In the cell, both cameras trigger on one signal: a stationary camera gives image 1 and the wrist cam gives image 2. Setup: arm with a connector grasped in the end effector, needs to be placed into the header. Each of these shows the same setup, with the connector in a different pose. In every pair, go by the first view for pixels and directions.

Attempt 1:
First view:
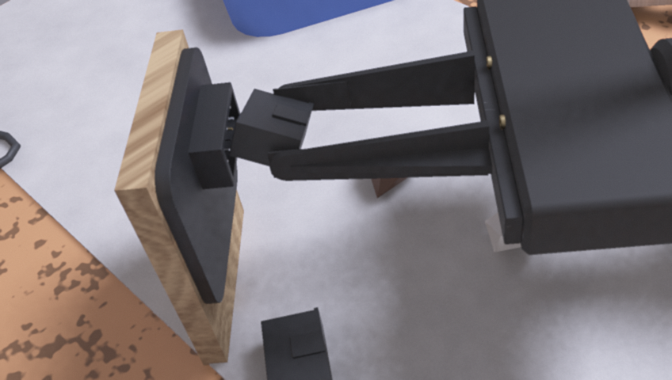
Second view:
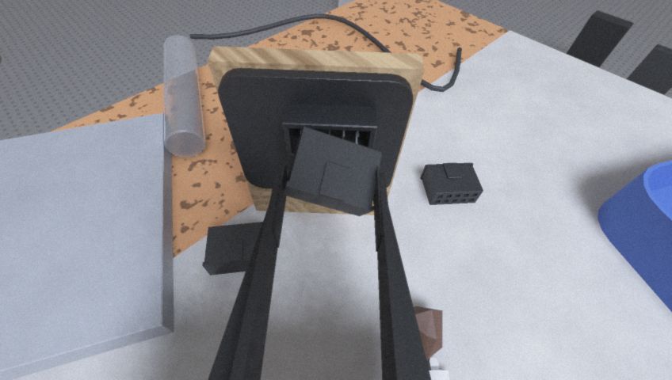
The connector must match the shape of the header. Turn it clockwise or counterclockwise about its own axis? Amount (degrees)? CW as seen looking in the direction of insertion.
counterclockwise, 17.5°
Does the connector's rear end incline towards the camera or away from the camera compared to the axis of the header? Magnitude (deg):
away, 5.4°
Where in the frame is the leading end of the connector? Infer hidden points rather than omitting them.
[241, 120]
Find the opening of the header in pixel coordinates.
[232, 133]

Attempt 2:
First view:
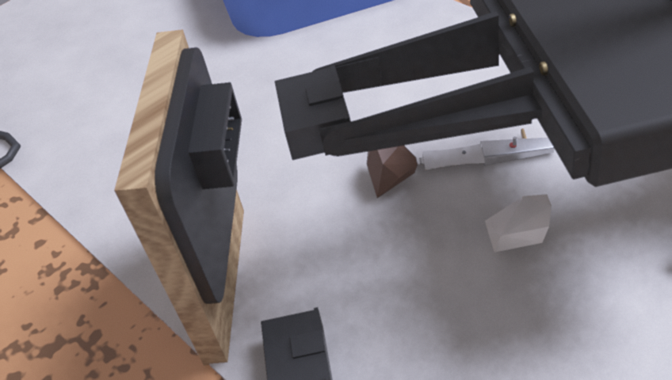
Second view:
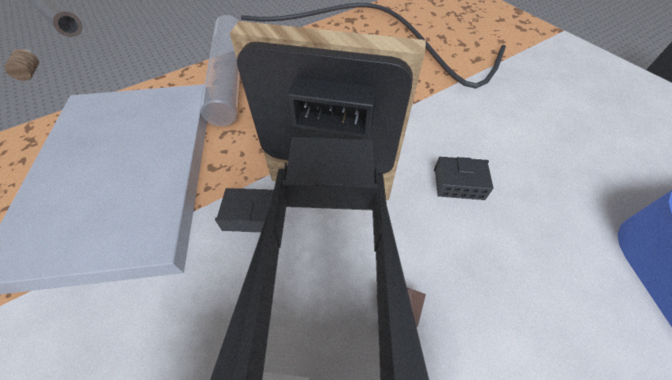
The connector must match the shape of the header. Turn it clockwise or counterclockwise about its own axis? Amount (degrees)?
counterclockwise, 1.8°
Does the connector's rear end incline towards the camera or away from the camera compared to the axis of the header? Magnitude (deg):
away, 6.9°
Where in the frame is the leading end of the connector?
[282, 119]
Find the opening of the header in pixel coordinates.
[232, 133]

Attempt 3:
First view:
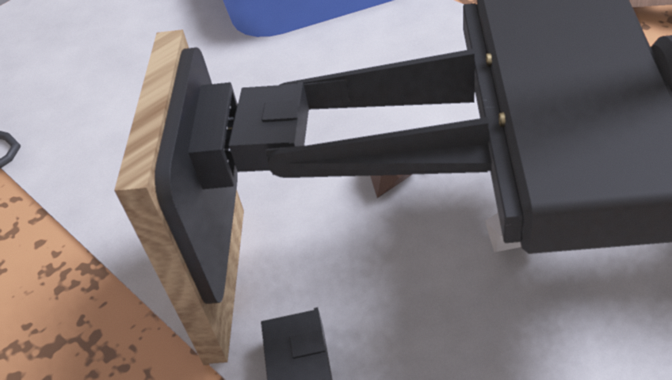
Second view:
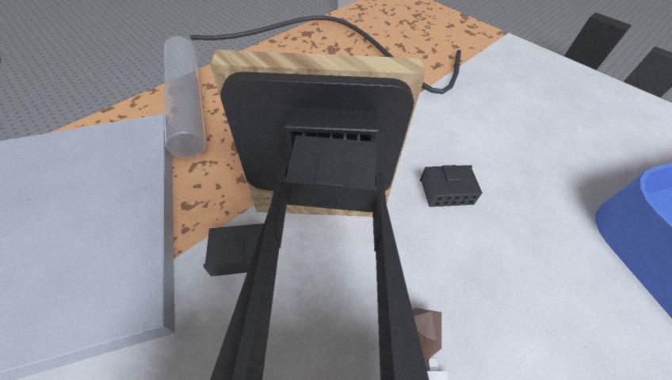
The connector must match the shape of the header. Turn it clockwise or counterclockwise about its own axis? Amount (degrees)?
clockwise, 0.3°
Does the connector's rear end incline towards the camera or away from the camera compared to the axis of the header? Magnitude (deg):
towards, 2.8°
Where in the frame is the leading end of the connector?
[239, 129]
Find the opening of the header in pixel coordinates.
[232, 133]

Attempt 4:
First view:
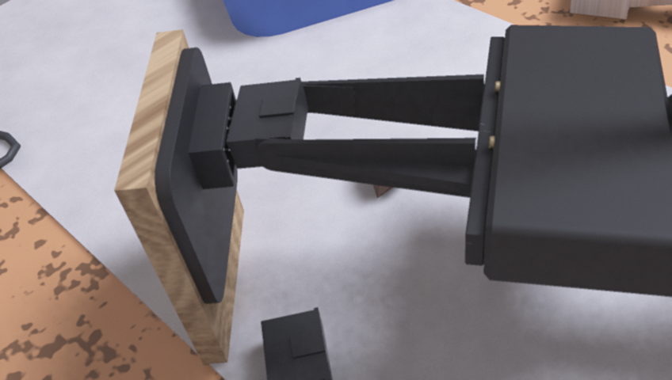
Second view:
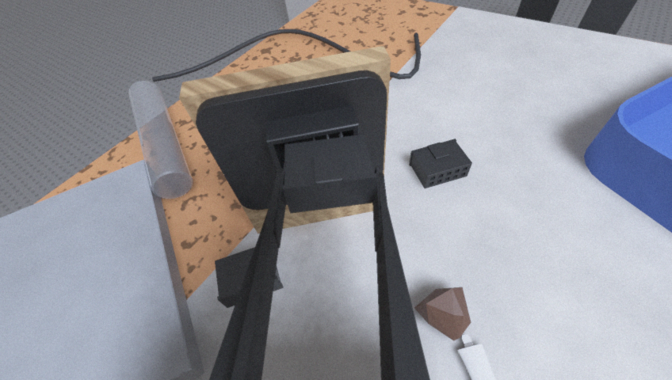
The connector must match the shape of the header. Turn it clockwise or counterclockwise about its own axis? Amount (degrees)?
counterclockwise, 0.7°
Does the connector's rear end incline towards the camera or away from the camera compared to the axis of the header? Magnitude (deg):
towards, 5.3°
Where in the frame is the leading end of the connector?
[238, 126]
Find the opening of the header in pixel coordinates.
[232, 133]

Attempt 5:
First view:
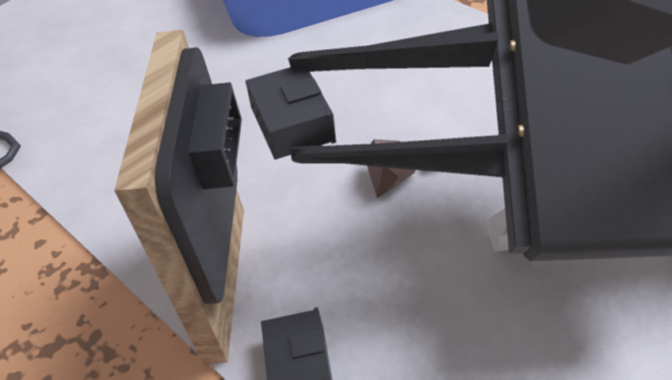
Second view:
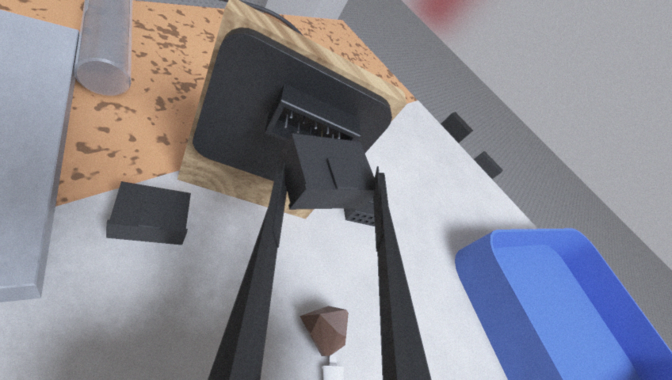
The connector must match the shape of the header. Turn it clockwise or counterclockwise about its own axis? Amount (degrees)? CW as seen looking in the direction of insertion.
clockwise, 1.1°
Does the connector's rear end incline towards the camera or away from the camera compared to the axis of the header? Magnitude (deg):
away, 17.2°
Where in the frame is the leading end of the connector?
[259, 119]
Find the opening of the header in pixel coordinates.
[232, 133]
